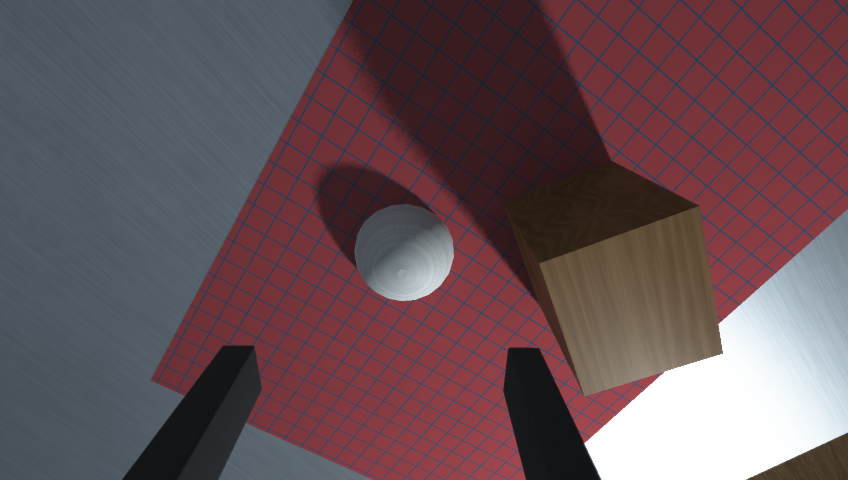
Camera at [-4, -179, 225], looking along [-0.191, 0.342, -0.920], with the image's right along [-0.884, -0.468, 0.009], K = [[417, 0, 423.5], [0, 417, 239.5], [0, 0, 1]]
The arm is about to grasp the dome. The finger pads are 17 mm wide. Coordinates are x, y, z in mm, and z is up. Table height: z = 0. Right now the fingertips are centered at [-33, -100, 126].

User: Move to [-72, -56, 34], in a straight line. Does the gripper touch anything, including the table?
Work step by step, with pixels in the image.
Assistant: Path of the gripper's tip: [382, 369] to [425, 340]
Height above the table: 126 mm to 34 mm
Nothing is in the way.
Answer: No

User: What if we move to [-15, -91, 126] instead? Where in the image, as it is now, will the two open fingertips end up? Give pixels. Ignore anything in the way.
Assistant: [188, 369] and [436, 370]

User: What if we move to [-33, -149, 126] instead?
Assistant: [322, 231] and [607, 235]
